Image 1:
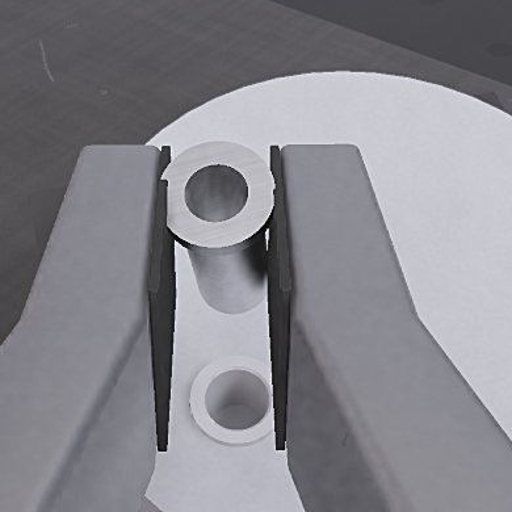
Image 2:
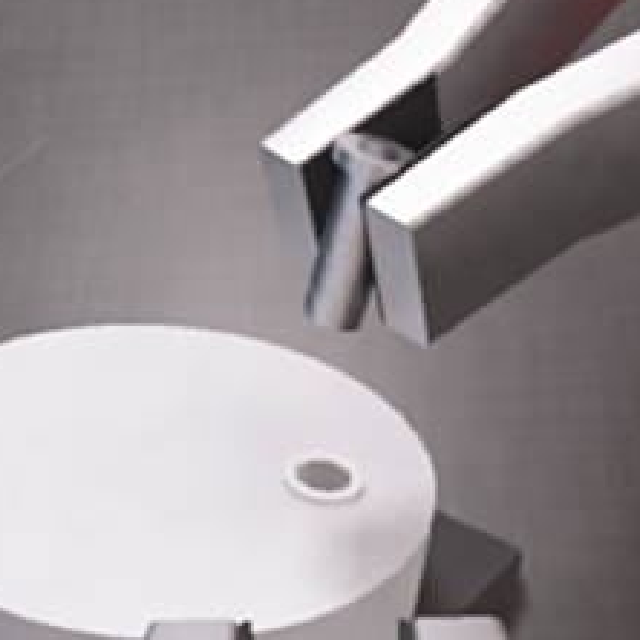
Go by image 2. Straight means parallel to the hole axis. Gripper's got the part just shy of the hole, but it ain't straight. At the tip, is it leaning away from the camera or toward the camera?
Toward
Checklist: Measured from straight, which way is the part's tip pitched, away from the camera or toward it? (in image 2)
The tip is pitched 2.8° toward the camera.
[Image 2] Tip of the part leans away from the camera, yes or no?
No
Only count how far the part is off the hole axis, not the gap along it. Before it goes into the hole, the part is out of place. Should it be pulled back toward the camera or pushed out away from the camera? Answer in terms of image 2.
Pushed out
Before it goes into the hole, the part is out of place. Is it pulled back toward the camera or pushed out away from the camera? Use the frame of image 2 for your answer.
Pulled back
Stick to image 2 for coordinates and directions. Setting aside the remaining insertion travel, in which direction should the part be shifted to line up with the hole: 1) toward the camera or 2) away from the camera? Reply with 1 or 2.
2
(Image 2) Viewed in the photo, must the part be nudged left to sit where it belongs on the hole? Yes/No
No
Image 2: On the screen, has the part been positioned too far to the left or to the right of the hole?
It has been positioned too far to the left.
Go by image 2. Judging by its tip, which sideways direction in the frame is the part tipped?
Left
